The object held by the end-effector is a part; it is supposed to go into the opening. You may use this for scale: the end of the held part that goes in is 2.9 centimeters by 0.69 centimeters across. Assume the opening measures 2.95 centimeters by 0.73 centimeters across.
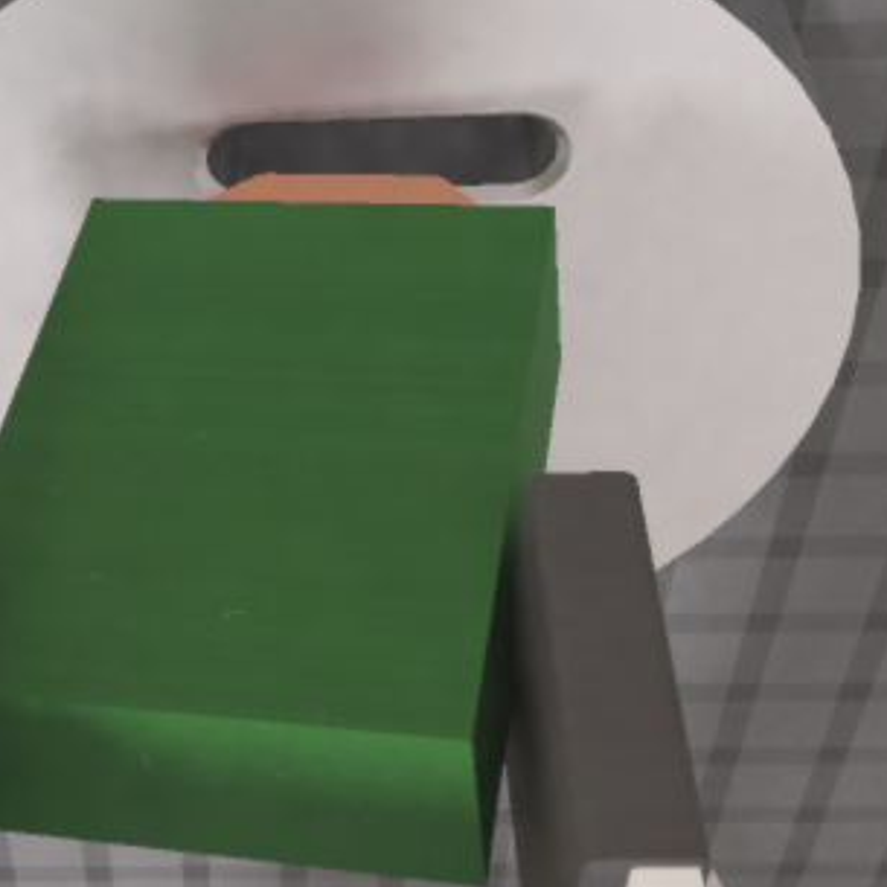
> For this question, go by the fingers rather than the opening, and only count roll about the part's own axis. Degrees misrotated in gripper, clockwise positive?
-7°
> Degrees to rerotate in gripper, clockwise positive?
+7°
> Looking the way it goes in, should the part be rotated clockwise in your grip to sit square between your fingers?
Yes
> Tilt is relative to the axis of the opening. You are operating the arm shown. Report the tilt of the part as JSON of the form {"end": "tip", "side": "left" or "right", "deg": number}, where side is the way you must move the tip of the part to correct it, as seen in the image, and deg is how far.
{"end": "tip", "side": "left", "deg": 13}
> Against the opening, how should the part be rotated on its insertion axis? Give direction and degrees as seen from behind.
Clockwise 7°
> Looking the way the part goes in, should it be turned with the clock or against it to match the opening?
With it
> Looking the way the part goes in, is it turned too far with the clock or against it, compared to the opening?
Against it
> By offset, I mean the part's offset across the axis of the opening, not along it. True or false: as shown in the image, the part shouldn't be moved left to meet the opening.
True
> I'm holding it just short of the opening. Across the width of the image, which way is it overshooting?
To the left.
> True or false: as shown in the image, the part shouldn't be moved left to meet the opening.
True
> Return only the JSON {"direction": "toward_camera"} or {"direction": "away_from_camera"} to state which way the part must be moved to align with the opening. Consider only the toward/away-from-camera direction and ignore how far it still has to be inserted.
{"direction": "away_from_camera"}
